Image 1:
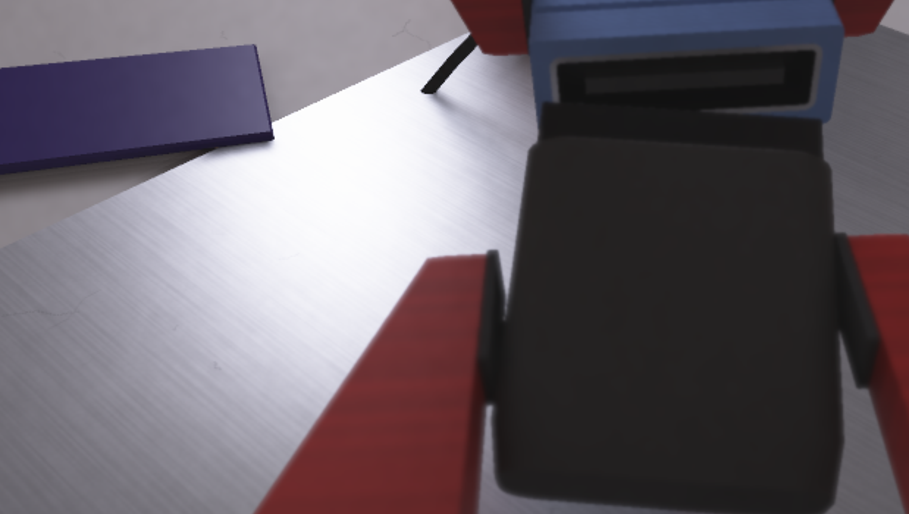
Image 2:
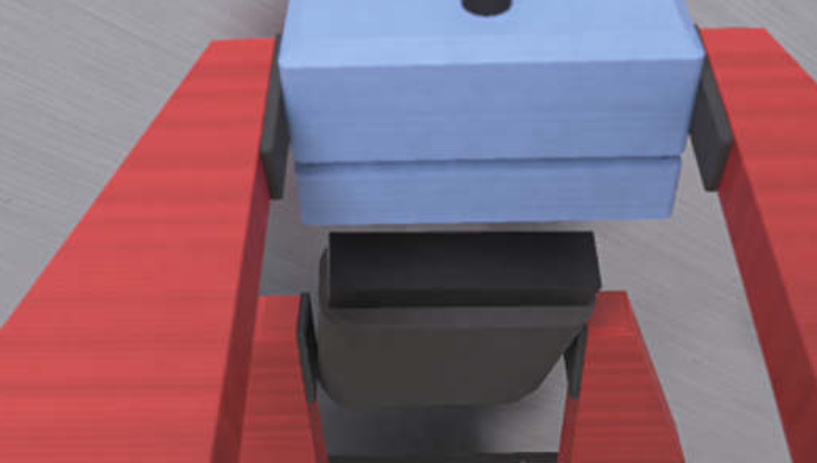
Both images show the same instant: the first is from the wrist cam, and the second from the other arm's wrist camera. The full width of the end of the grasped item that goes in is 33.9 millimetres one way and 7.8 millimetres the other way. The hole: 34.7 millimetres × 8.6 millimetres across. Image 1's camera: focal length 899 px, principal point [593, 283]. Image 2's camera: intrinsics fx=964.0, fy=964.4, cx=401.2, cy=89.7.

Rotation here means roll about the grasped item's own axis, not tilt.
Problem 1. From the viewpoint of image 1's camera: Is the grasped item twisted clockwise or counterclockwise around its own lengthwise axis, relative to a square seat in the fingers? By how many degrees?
2 degrees clockwise
